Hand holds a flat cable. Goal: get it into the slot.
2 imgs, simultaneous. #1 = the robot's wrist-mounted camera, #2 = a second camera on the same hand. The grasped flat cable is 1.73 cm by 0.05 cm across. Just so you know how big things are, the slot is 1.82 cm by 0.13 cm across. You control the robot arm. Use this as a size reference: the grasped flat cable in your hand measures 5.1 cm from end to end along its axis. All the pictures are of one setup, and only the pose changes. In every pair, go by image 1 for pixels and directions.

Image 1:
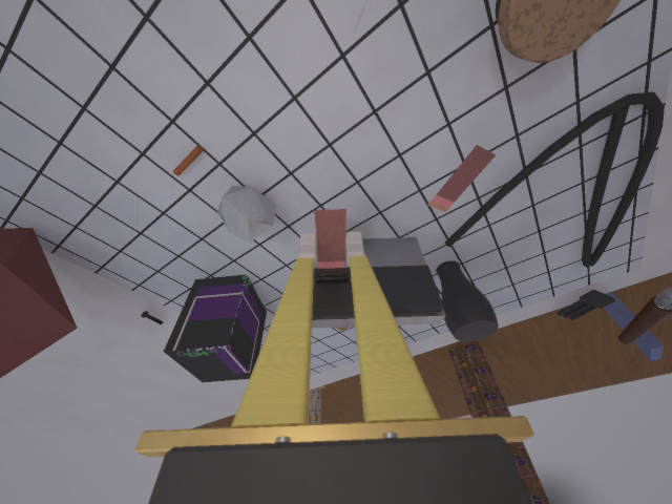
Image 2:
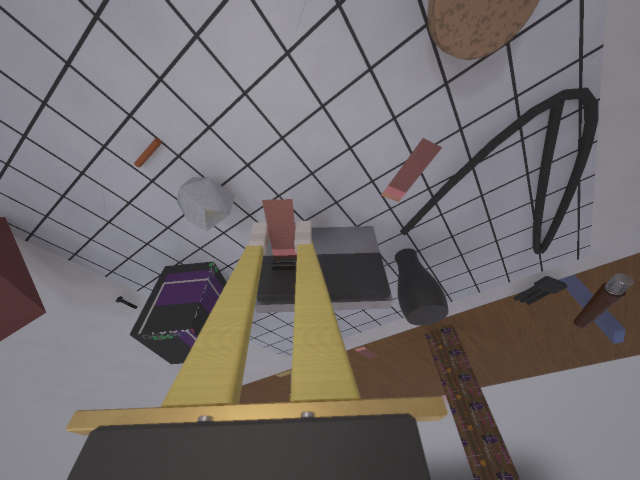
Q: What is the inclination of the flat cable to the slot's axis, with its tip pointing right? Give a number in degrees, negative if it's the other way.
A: 0
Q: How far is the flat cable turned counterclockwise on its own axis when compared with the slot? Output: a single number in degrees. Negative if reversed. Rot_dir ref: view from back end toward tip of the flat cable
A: 0
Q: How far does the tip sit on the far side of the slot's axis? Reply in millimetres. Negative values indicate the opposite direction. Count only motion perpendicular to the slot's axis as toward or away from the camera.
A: 0.0
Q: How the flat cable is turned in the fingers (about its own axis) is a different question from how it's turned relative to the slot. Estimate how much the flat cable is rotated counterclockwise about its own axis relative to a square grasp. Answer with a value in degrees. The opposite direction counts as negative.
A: 0
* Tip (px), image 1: (332, 271)
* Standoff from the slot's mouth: 3.9 mm

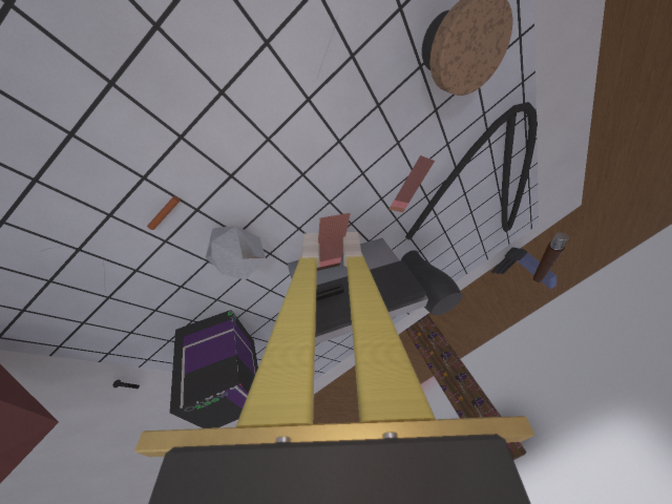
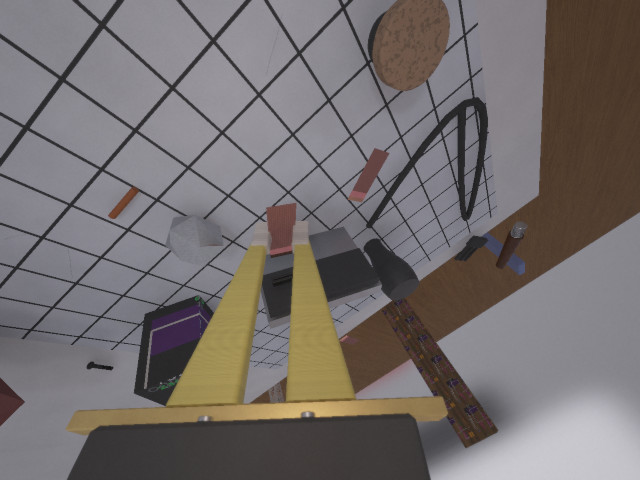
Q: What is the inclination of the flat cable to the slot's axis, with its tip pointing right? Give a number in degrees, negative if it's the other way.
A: -6
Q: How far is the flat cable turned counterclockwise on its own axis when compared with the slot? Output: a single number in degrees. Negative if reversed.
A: -1
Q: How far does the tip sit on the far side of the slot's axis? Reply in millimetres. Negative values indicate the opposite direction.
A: -0.2
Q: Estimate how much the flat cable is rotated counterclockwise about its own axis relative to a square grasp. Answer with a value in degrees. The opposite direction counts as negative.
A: 17
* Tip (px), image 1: (327, 268)
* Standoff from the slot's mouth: 24.5 mm

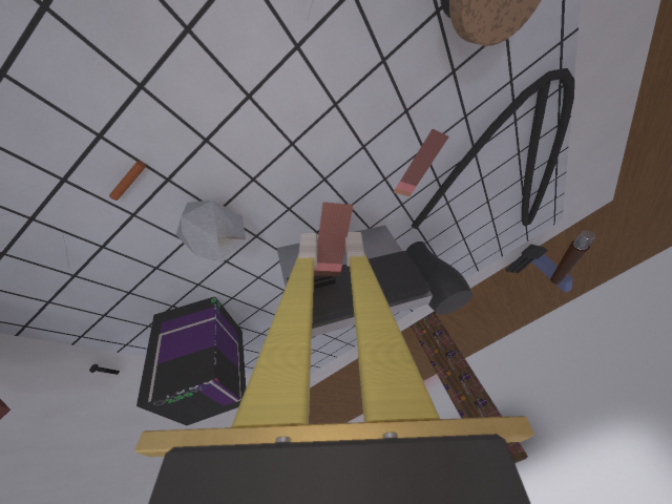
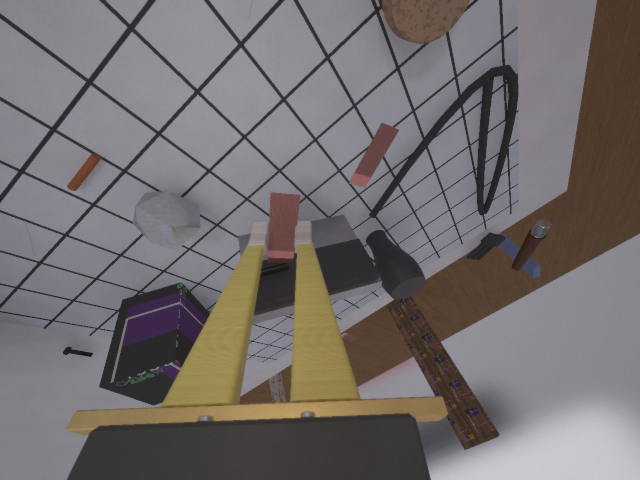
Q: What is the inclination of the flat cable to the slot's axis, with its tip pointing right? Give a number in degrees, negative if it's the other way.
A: -9
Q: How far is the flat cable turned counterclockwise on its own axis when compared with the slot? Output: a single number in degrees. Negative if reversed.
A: -12
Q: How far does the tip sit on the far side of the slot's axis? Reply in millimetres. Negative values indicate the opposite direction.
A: 1.2
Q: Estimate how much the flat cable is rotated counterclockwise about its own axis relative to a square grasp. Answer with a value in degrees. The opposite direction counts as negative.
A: 5
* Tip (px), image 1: (326, 275)
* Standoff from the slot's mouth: 1.9 mm

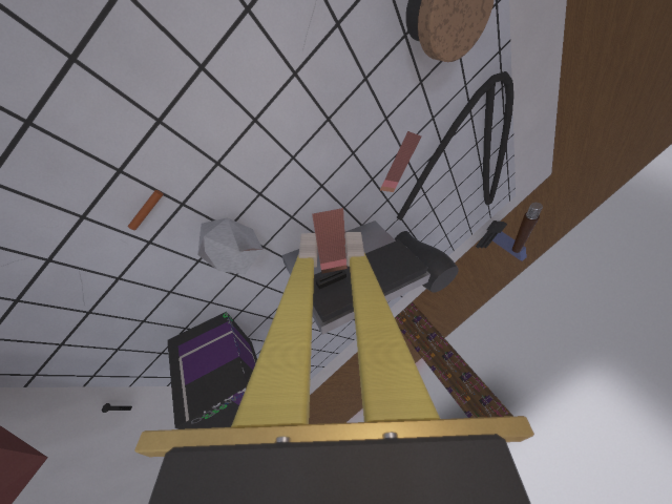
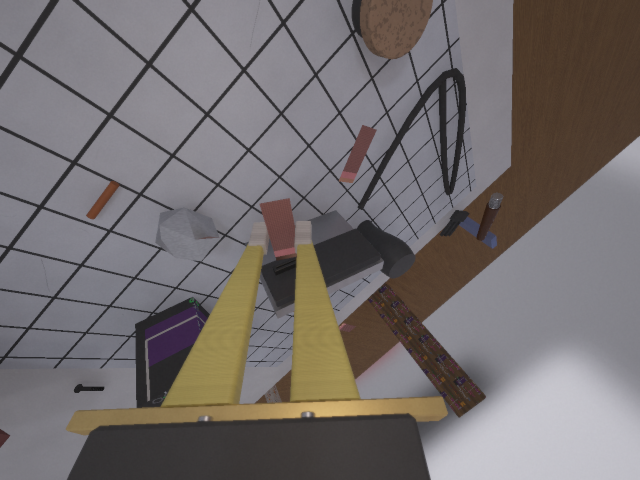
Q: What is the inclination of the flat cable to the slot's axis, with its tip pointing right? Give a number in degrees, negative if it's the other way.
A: 2
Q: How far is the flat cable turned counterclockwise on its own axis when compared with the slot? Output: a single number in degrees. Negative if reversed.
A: -16
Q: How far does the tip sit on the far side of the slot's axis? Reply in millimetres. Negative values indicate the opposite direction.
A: -5.5
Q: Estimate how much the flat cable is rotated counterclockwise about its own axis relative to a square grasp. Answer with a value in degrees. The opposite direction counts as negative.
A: 10
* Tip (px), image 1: (334, 270)
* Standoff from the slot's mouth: 12.3 mm
